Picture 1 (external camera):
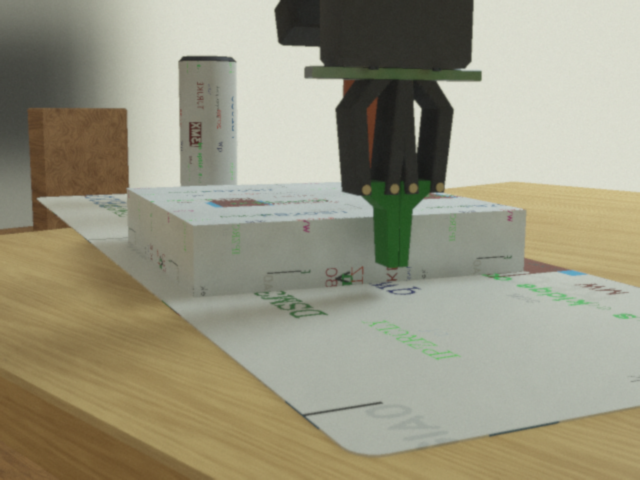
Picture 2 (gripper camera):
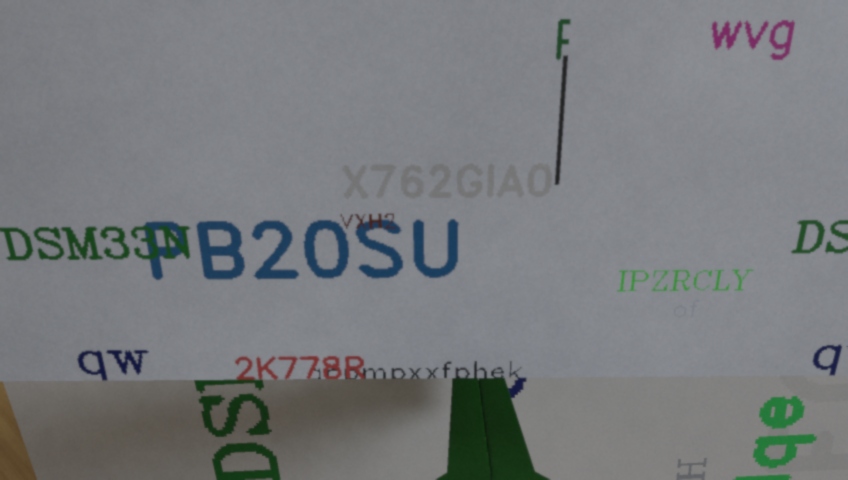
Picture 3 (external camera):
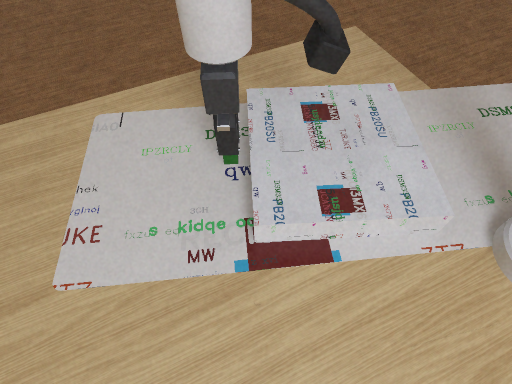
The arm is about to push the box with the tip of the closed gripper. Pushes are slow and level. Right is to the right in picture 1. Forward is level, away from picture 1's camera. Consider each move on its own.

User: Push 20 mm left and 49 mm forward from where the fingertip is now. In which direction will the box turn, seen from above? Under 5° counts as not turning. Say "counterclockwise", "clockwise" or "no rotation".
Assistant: no rotation

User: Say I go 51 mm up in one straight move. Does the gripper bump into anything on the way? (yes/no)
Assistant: no

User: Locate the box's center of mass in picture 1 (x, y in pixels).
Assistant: (308, 226)

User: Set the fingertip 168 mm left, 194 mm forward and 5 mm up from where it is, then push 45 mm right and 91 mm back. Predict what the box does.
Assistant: It slides, and turns counterclockwise by about 20° (seen from above).

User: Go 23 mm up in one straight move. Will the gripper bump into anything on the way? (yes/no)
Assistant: no

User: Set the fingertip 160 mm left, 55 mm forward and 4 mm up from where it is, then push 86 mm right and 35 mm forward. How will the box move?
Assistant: It slides along with almost no turn.

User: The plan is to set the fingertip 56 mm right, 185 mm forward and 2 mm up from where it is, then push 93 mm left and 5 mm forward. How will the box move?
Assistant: It slides, and turns counterclockwise by about 25° (seen from above).

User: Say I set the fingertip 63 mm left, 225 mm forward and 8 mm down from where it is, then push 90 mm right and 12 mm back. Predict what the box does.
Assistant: It slides, and turns clockwise by about 10° (seen from above).

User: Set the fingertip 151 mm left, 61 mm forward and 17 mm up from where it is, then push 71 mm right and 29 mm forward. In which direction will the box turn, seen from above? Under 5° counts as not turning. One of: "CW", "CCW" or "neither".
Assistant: neither

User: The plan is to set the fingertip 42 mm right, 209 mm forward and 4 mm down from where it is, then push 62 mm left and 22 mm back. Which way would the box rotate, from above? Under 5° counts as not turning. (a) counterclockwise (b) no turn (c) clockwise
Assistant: a

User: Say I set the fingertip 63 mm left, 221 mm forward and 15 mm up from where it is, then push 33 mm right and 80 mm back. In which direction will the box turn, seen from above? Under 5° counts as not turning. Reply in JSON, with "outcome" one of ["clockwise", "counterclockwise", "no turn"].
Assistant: {"outcome": "clockwise"}

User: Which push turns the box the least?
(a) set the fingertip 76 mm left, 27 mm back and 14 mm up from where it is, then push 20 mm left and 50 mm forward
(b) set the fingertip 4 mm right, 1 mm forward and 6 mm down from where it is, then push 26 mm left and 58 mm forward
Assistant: (b)

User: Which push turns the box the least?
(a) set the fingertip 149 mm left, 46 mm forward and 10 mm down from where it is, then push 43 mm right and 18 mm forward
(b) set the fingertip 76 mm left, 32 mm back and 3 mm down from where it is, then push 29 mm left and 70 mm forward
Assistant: (a)

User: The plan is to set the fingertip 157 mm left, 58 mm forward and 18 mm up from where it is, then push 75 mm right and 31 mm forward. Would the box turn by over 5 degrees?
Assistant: No.

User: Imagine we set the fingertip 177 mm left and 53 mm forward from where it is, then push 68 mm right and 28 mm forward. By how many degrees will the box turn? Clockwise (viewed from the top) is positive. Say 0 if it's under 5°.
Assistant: 0
